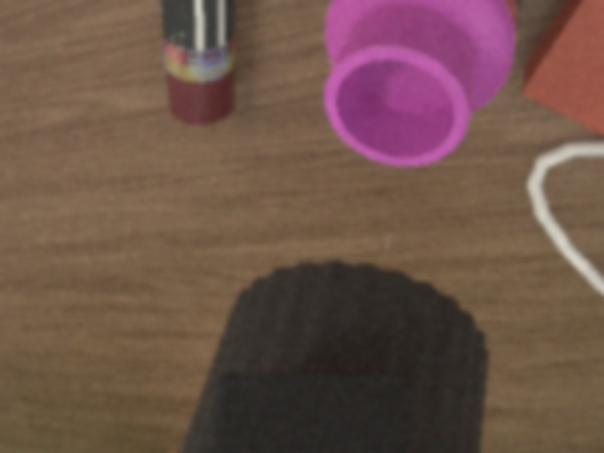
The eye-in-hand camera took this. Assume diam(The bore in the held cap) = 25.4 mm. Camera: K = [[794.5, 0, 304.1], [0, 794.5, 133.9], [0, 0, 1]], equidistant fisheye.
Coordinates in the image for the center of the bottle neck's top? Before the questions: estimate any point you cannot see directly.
(394, 110)
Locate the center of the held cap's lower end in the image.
(357, 348)
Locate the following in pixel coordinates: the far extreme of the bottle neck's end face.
(379, 161)
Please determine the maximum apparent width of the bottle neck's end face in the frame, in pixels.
142
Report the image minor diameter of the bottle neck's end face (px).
111
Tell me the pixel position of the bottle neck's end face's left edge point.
(327, 89)
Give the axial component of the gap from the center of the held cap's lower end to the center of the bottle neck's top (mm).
44.7
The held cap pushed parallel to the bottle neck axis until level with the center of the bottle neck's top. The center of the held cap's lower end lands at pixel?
(426, 118)
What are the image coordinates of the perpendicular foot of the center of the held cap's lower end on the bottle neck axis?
(314, 336)
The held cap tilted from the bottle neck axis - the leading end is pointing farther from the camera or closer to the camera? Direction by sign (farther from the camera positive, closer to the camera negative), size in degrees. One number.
1
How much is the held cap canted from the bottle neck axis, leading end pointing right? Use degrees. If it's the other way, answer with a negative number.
-4
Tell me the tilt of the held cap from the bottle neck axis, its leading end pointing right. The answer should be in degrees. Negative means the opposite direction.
-4
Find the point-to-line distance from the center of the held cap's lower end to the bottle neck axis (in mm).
5.2
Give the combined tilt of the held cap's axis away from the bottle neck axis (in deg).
4
